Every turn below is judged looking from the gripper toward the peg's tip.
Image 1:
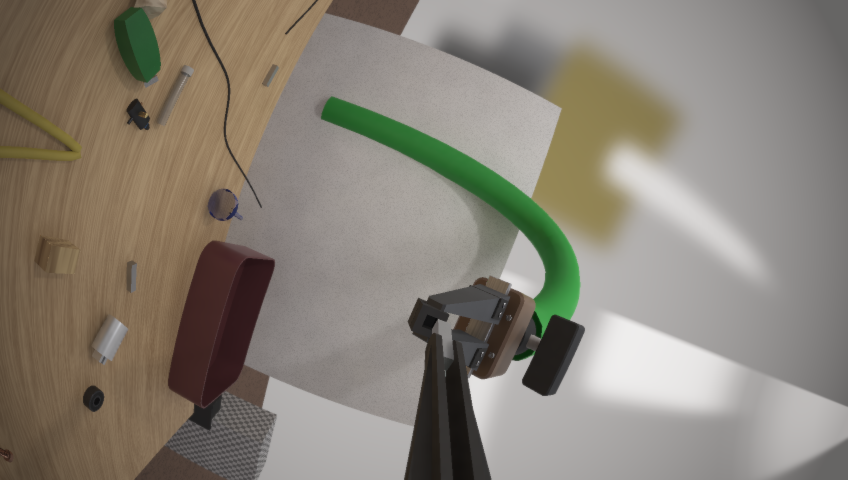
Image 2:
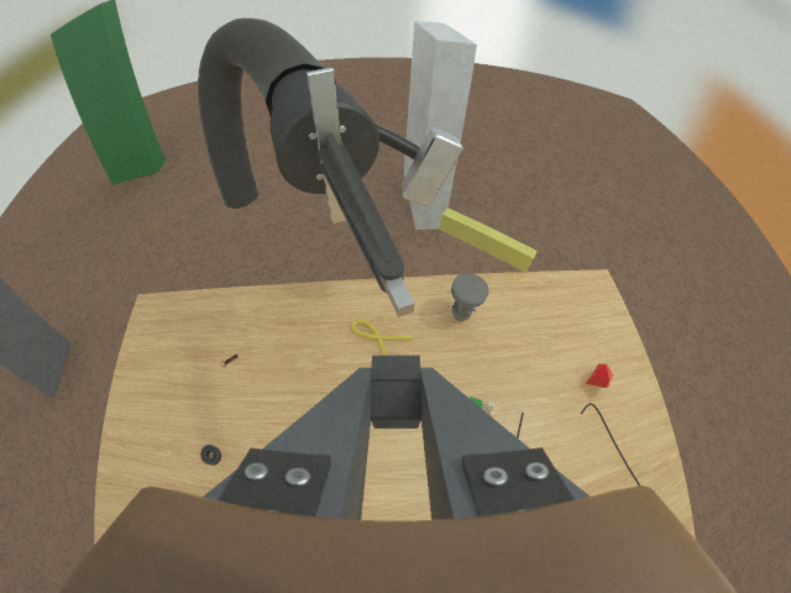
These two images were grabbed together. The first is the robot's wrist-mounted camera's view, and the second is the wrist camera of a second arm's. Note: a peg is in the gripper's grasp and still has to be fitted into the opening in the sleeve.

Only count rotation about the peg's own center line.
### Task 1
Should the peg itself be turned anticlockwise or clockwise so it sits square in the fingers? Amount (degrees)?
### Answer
0°
